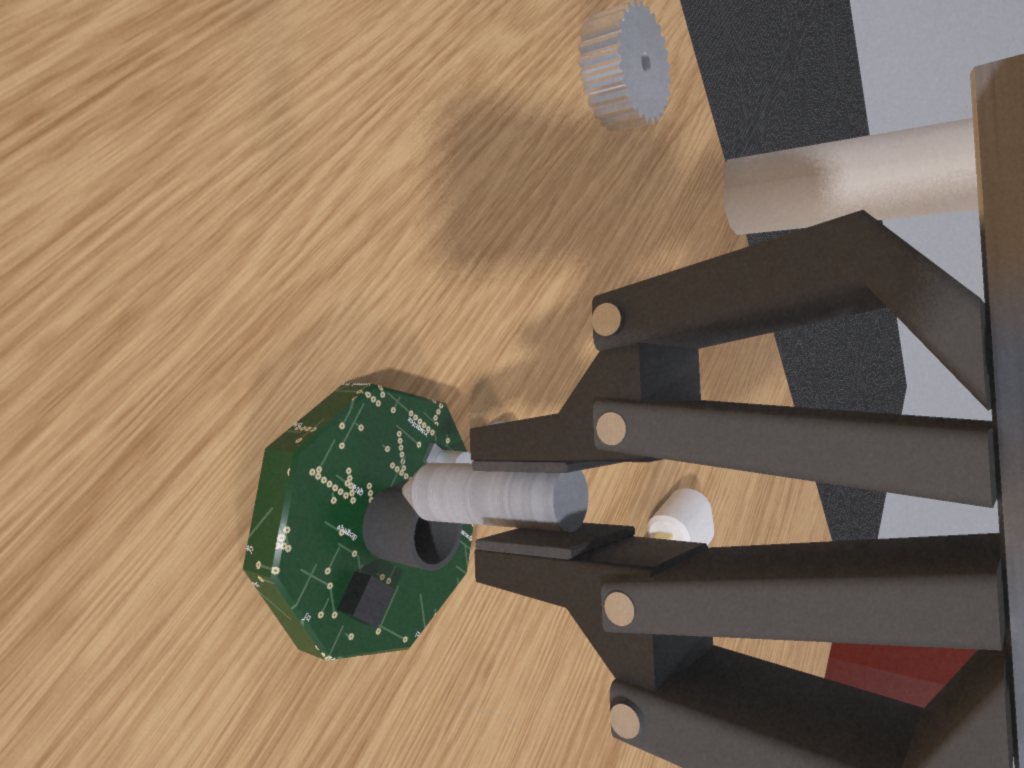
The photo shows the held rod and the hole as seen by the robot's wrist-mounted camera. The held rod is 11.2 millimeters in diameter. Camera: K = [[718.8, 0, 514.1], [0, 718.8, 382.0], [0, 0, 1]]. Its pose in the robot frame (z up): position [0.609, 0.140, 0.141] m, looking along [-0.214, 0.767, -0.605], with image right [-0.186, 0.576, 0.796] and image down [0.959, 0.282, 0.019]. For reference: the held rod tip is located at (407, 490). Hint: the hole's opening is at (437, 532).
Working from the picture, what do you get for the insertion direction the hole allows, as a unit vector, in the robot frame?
[0.00, 0.00, -1.00]
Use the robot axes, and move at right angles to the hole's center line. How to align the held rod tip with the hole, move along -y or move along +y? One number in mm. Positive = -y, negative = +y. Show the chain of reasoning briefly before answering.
Move down in the image ≈ 7.5 mm, along [1.00, 0.02, 0.00]
Move farther from the camera ≈ 21.6 mm, along [-0.02, 1.00, 0.00]
y: 7.5 × 0.02 + 21.6 × 1.0 = 21.8 mm
Answer: -21.8
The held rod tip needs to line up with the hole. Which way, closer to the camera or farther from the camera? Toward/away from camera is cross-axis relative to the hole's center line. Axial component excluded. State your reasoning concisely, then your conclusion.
Tip at (407, 490), hole at (437, 532)
Gap along the axis ≈ 9.4 mm
Pushed straight in, it lands at (375, 485)
Its miss has a component of 69.9 px closer to the camera
Scale that way ≈ 3.23 px/mm
Offset = 69.9 / 3.23 = 21.6 mm
Answer: Farther
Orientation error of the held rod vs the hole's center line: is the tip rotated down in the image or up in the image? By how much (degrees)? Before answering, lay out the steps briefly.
Tip at (407, 490)
30 mm back along its center line: (529, 496)
If it were straight, that would be at (528, 509)
The difference has a component of 12.9 px up in the image
At about 5.79 px/mm, that's 12.9 / 5.79 = 2.2 mm
Its back end leans asin(2.2 / 30) = 4° that way, so its tip points down in the image
Answer: Down, 4 deg
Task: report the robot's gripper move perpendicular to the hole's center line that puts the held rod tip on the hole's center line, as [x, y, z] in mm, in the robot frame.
[7.0, 21.8, 0.0]
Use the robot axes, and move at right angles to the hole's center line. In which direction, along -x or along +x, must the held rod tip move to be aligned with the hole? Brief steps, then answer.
Move down in the image ≈ 7.5 mm, along [1.00, 0.02, 0.00]
Move farther from the camera ≈ 21.6 mm, along [-0.02, 1.00, 0.00]
x: 7.5 × 1.0 + 21.6 × -0.02 = 7.1 mm
Answer: +x
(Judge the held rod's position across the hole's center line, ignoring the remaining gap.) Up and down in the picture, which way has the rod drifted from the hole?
Up
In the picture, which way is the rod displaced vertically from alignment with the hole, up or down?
Up
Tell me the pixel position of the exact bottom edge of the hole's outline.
(430, 564)
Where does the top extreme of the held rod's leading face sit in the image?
(407, 483)
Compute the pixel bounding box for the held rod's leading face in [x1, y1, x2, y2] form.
[402, 483, 411, 496]
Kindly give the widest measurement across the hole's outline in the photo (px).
65 px
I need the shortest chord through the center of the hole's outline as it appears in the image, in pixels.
42 px
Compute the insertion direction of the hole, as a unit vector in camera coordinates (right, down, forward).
[-0.80, -0.02, 0.60]
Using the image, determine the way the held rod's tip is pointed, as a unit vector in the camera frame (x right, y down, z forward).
[-0.80, 0.05, 0.59]
